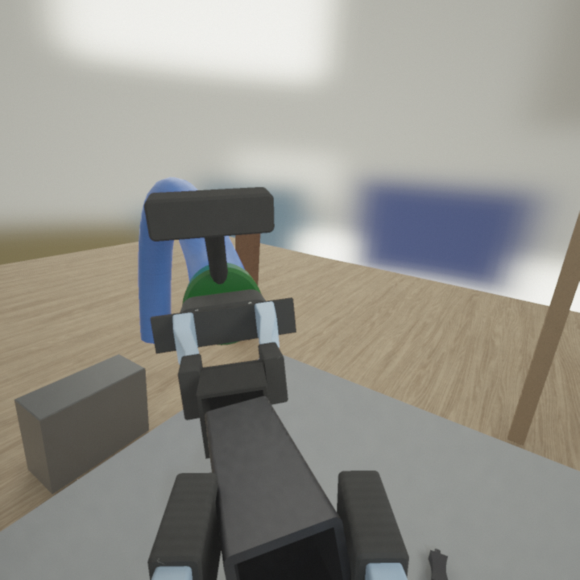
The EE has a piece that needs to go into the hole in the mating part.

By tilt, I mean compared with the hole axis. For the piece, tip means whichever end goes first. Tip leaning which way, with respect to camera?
Away from the camera.

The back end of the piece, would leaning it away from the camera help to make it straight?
Yes

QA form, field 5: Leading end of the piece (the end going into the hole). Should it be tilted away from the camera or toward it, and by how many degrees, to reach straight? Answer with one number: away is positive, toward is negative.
-6°

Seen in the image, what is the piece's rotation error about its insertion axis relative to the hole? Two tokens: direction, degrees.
anticlockwise 3

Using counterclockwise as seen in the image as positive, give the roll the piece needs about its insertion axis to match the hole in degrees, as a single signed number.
-3

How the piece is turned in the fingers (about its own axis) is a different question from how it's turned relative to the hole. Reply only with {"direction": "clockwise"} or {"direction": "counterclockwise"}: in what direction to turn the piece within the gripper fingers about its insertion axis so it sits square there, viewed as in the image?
{"direction": "clockwise"}

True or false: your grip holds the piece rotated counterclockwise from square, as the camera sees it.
True

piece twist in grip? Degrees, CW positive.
-10°

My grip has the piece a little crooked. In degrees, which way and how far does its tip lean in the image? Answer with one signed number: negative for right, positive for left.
7°

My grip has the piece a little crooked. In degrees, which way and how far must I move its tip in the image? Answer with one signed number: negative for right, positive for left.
-7°

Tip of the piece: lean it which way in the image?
Right

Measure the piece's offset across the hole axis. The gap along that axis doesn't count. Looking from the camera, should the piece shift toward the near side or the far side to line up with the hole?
Far side

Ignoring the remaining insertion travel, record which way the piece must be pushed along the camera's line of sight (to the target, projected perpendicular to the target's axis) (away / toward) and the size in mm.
Away, 3 mm

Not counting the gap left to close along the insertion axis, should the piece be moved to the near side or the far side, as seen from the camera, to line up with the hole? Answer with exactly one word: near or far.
far

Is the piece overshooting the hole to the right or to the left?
right
